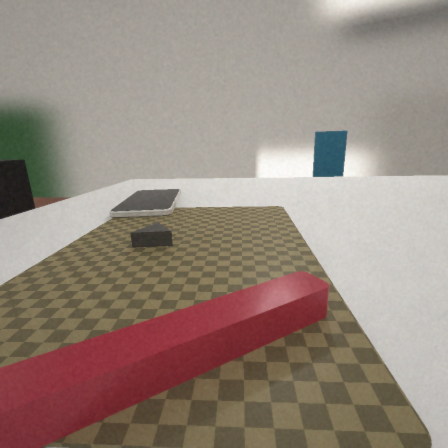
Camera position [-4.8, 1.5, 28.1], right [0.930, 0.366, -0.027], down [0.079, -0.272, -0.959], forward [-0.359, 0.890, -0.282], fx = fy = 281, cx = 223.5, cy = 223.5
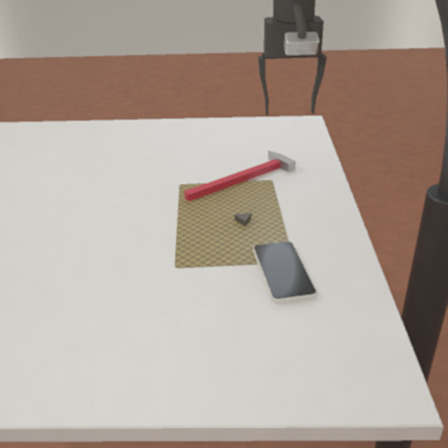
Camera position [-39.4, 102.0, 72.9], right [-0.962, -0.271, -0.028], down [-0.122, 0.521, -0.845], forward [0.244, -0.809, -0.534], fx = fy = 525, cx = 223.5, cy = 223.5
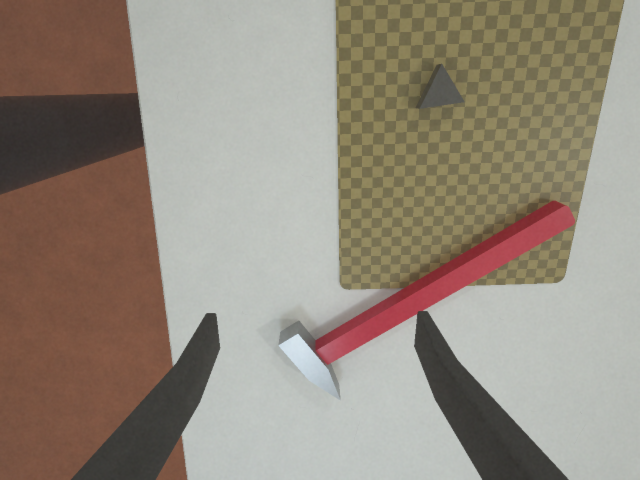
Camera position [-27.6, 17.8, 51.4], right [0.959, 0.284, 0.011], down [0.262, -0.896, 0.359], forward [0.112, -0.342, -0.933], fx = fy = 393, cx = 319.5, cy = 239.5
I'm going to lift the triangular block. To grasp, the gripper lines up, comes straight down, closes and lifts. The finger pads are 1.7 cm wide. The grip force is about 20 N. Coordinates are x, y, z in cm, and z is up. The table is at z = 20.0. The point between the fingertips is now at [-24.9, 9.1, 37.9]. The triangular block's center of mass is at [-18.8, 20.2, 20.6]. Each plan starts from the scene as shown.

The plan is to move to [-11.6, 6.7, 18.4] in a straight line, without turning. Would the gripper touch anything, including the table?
Yes

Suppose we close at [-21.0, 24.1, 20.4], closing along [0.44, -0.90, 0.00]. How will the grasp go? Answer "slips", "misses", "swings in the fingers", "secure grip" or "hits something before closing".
hits something before closing

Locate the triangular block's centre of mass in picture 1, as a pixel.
[154, 235]

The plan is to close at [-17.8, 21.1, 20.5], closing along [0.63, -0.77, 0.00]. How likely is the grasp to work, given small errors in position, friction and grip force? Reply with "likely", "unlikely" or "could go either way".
could go either way

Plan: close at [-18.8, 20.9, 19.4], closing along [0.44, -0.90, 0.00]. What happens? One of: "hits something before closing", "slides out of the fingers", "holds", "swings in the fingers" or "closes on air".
hits something before closing
